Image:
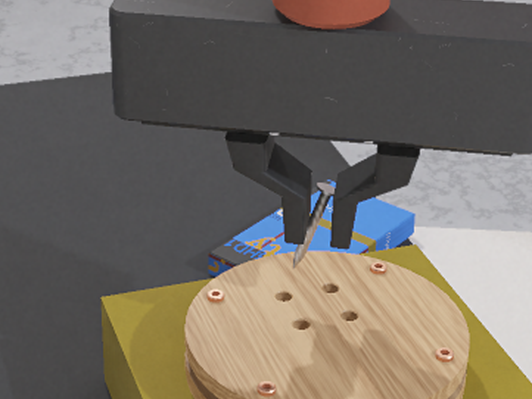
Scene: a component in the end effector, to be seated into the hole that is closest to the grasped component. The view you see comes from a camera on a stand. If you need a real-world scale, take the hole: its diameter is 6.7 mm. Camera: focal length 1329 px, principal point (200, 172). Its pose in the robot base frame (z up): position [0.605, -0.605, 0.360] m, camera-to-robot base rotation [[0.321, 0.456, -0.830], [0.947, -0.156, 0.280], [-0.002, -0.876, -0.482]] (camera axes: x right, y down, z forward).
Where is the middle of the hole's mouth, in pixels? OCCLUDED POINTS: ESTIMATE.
(283, 296)
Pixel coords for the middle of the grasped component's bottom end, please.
(293, 268)
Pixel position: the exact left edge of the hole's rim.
(275, 295)
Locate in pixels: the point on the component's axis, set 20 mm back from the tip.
(312, 224)
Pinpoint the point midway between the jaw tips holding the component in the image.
(320, 230)
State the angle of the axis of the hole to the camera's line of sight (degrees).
56°
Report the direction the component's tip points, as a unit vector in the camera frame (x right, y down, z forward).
[-0.35, 0.87, 0.34]
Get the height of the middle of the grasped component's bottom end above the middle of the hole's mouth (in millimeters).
13.8 mm
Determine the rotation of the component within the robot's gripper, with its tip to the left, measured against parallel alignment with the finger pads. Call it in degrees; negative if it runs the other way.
19
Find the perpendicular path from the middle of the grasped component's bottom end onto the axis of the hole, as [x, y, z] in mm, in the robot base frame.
[-2.3, -2.8, 0.0]
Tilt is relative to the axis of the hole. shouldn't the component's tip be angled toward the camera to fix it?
no
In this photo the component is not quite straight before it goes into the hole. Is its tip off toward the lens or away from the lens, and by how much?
Toward the lens, 9°
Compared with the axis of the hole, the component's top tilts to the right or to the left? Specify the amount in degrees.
right, 20°
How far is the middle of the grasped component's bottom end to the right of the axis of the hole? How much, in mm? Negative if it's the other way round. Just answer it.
3.5
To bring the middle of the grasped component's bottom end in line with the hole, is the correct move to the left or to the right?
left
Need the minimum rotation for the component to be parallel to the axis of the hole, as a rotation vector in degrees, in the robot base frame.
[22, 0, 0]
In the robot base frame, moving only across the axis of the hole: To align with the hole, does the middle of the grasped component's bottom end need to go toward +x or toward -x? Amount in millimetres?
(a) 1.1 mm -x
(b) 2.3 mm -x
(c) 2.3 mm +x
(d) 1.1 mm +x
b
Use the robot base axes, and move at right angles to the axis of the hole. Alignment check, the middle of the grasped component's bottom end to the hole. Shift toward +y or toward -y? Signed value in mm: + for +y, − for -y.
-2.8
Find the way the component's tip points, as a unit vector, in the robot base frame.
[0.00, -0.37, -0.93]
